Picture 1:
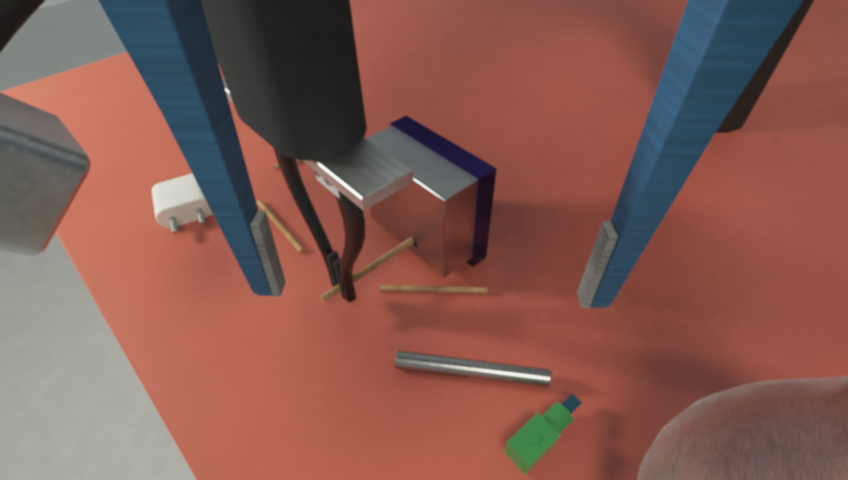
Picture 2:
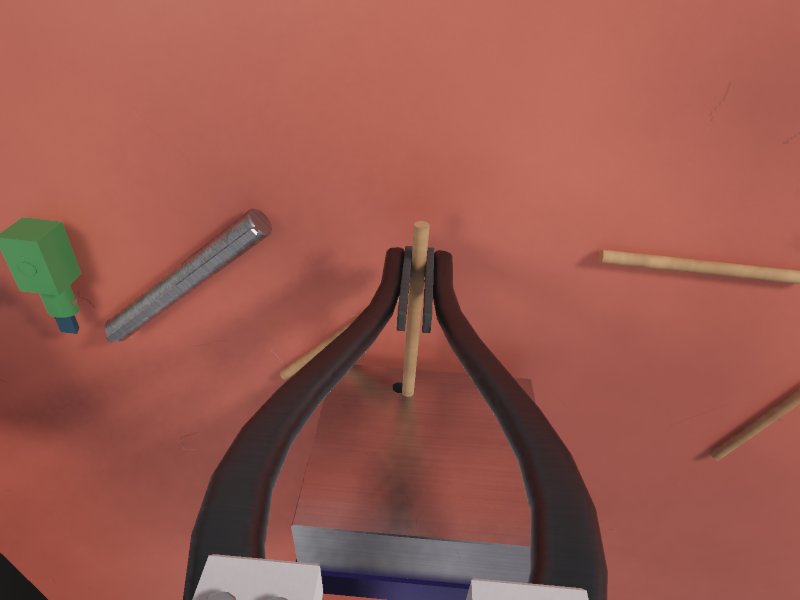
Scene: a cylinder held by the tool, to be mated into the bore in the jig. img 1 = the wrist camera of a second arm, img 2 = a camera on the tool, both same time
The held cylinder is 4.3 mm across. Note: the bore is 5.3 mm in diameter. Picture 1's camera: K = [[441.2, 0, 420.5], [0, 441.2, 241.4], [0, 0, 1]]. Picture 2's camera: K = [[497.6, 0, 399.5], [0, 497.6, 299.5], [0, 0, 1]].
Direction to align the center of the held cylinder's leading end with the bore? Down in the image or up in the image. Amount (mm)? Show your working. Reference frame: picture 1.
Tip at (412, 240), bore at (415, 244)
Gap along the axis ≈ 0.1 mm
Pushed straight in, it lands at (412, 240)
Its miss has a component of 5.8 px up in the image
Scale that way ≈ 1.54 px/mm
Offset = 5.8 / 1.54 = 3.8 mm
Final answer: Down, 3.8 mm
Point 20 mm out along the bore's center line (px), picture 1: (391, 260)
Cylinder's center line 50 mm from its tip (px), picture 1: (348, 281)
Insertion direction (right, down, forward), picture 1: [0.75, -0.50, 0.44]
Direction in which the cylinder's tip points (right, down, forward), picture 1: [0.75, -0.50, 0.44]
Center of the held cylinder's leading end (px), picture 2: (407, 392)
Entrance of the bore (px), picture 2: (399, 387)
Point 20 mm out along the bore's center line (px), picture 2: (401, 347)
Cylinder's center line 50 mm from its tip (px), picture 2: (417, 279)
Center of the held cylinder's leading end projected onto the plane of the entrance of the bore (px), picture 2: (407, 392)

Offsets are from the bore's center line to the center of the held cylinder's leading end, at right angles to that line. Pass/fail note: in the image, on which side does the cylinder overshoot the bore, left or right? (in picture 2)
Right

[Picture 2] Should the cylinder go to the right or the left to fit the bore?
It should go to the left.
